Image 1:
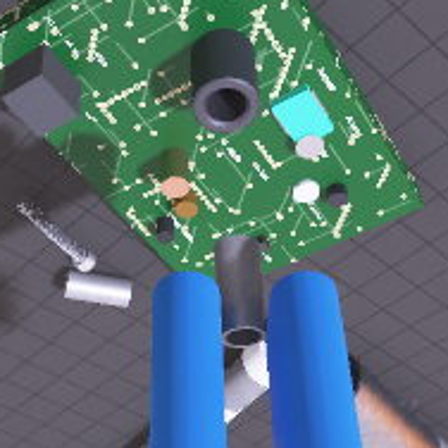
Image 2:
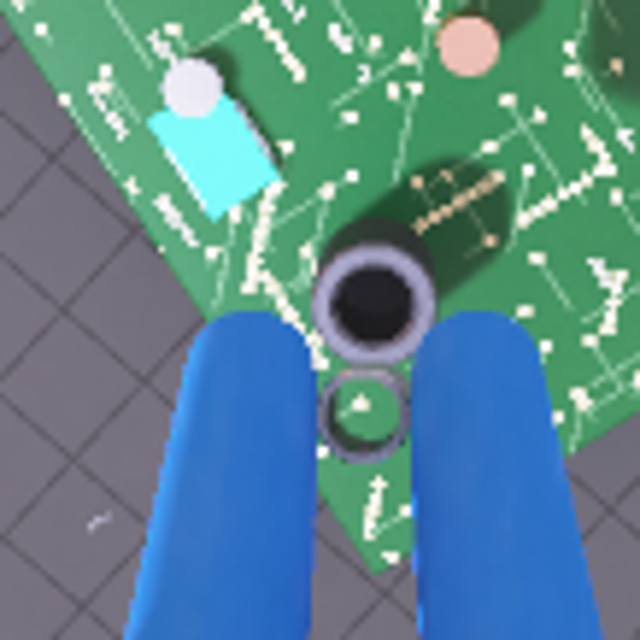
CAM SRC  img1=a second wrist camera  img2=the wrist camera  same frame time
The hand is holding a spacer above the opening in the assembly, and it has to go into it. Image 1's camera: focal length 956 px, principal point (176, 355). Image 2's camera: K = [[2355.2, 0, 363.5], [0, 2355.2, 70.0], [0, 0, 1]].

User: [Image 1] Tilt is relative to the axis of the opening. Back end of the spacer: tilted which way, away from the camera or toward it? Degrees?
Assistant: Away from the camera, 11°
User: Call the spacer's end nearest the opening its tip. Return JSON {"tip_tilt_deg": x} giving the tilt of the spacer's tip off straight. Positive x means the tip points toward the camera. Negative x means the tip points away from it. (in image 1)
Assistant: {"tip_tilt_deg": 11}
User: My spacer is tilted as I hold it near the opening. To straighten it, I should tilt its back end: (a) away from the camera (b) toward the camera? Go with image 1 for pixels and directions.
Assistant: b
